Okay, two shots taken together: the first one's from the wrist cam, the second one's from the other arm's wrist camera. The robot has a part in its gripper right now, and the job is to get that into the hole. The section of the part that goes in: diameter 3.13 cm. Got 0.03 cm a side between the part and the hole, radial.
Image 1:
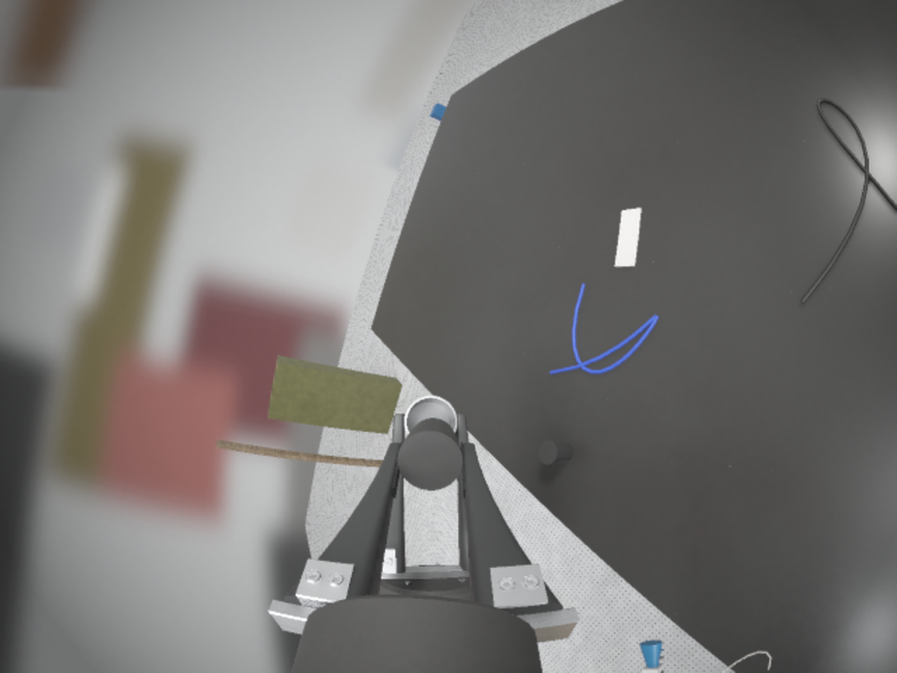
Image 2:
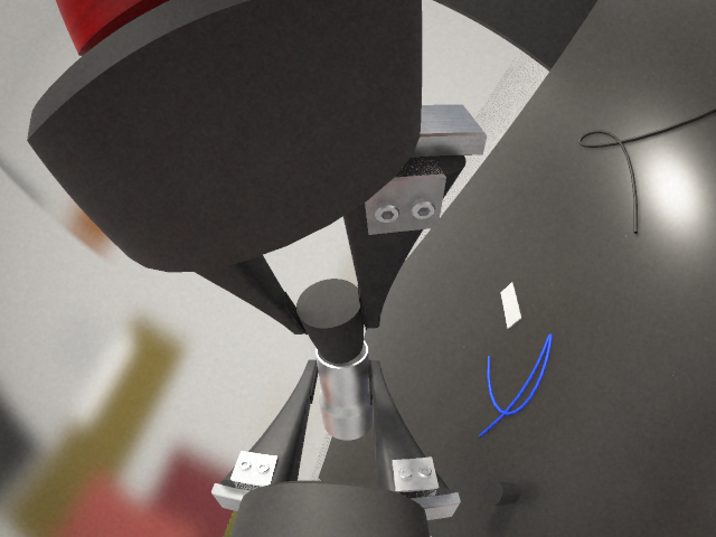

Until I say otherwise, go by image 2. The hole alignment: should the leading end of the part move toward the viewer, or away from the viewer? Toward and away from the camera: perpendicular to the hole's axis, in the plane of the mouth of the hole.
away
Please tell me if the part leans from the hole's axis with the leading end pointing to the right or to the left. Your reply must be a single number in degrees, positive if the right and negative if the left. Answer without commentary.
7
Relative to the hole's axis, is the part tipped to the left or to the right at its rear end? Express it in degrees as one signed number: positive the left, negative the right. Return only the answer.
7
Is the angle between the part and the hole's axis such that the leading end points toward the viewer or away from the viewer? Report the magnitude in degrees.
away, 16°
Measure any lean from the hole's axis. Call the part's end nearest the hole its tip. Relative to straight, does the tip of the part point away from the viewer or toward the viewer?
away
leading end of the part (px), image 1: (433, 439)
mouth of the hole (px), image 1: (431, 422)
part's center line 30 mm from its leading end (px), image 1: (430, 456)
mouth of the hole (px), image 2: (341, 349)
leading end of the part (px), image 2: (340, 344)
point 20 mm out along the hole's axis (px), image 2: (339, 324)
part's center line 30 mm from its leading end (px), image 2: (331, 311)
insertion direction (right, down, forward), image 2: [0.03, 0.91, 0.41]
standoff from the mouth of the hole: 13.4 mm
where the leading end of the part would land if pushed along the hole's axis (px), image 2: (342, 360)
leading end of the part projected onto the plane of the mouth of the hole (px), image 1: (432, 438)
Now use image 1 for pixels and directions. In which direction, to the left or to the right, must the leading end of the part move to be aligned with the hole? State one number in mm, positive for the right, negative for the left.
-0.8
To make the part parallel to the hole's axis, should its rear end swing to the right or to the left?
right
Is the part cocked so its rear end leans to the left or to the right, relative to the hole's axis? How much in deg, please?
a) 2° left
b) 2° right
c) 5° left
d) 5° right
c
